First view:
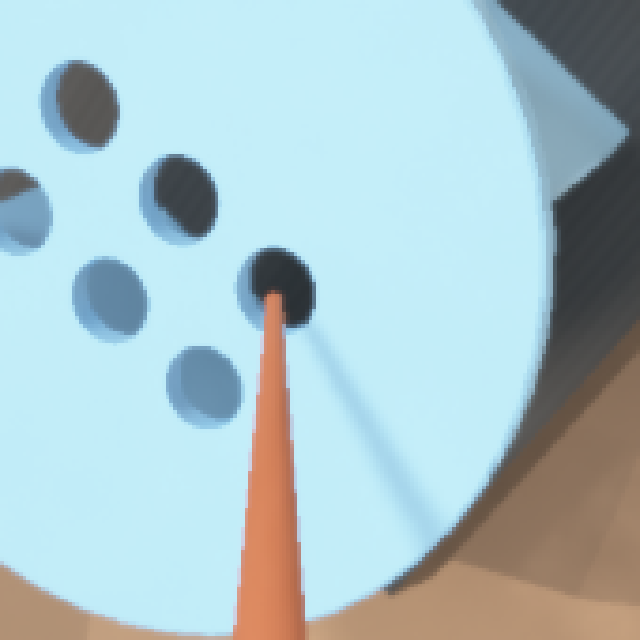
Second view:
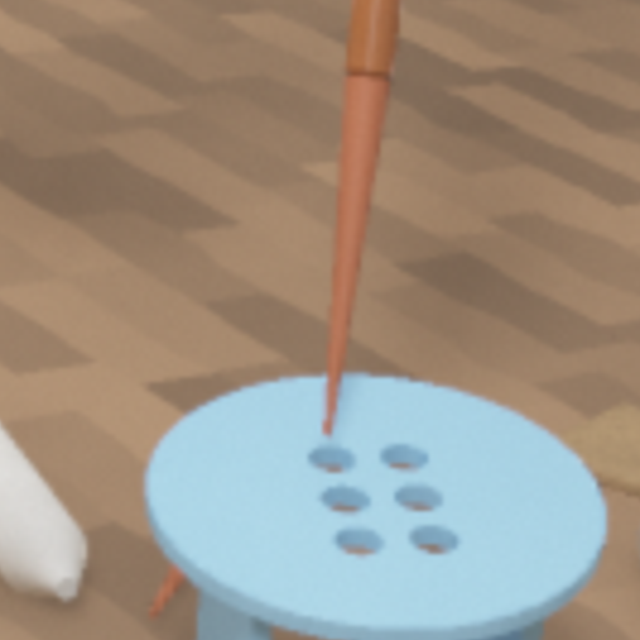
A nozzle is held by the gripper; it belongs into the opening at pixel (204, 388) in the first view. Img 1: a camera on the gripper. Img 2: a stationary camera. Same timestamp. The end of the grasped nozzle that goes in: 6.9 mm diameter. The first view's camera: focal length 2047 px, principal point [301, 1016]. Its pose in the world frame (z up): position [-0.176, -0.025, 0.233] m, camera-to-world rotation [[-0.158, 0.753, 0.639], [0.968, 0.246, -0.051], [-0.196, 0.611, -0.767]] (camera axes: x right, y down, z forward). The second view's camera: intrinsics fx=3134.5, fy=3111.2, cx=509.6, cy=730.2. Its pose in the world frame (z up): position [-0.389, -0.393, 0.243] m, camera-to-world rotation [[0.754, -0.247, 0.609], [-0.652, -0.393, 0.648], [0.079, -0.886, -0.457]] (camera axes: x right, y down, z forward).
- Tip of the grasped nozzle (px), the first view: [274, 299]
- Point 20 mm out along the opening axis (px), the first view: [114, 451]
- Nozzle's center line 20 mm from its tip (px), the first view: [272, 459]
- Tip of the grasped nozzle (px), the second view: [327, 435]
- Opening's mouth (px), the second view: [404, 457]
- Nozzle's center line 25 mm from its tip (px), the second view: [346, 270]
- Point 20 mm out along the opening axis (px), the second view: [417, 344]
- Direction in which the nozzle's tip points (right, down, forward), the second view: [-0.12, 0.99, 0.12]
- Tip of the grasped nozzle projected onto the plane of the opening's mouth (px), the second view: [325, 456]
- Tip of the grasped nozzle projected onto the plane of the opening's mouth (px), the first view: [289, 289]

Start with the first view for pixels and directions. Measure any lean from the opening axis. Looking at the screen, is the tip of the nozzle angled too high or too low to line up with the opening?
Too high

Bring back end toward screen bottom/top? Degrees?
Toward screen top, 23°

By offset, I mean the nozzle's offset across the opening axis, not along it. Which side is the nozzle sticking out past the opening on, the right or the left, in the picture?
right

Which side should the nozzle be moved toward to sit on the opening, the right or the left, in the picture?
left

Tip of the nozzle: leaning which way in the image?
Left

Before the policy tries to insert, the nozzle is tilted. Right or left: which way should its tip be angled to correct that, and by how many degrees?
Right, 18 degrees

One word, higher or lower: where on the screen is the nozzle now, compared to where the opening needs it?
higher
